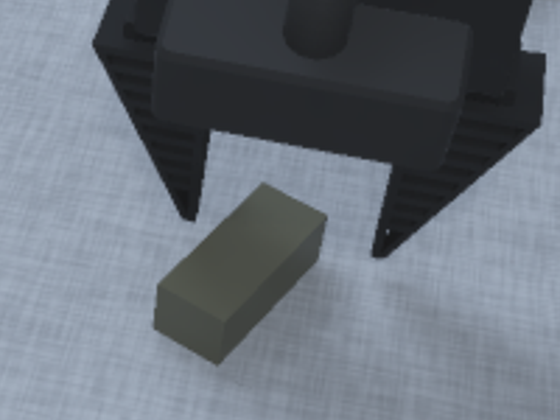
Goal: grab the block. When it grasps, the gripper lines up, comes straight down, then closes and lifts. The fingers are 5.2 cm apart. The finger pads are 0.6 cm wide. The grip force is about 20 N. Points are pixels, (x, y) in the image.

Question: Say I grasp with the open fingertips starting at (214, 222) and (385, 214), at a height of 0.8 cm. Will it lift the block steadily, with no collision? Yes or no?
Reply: No
